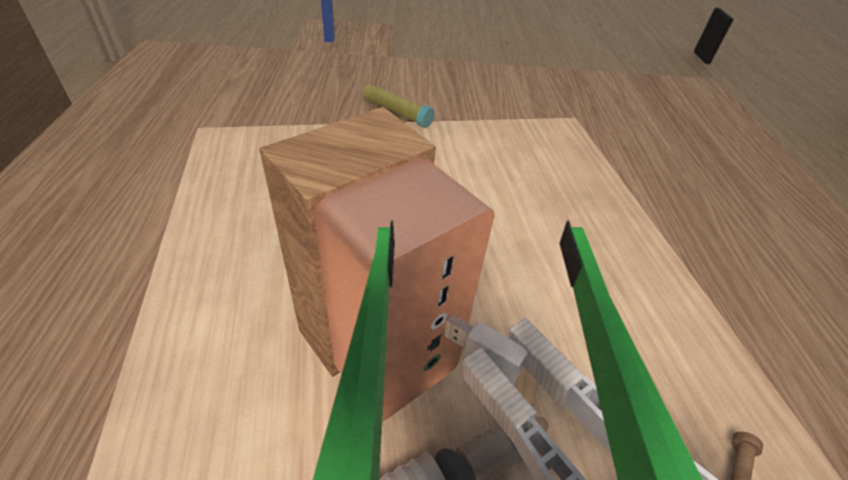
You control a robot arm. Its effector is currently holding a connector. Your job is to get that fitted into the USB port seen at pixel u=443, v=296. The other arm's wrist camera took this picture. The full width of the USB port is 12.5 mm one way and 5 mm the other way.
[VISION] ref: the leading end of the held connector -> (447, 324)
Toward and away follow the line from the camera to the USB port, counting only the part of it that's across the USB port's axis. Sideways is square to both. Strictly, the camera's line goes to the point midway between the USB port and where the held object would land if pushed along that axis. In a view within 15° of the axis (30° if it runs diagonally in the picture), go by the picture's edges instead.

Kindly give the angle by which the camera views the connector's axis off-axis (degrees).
74 degrees
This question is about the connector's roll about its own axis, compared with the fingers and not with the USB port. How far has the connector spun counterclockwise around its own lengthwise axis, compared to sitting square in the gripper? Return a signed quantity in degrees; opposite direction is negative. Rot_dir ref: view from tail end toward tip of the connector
-9
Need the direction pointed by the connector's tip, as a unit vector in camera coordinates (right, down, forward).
[-0.82, -0.42, 0.40]
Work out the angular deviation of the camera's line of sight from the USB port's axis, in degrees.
66 degrees
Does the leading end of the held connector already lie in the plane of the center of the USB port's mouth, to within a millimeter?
No
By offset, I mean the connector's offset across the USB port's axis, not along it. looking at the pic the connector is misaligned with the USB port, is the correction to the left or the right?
to the right
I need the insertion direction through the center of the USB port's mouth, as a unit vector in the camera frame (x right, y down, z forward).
[-0.63, -0.58, 0.51]
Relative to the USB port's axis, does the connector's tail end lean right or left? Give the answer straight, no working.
Right
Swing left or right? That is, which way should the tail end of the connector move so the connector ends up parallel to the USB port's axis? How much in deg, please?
Left, 15 degrees
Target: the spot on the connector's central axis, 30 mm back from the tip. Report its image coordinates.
(507, 360)
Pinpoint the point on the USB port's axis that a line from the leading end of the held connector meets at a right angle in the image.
(461, 314)
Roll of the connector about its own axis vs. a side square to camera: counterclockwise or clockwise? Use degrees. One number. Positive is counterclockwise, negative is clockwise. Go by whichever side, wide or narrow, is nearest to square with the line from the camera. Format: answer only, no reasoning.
-33
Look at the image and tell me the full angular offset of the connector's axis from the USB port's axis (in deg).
16 degrees
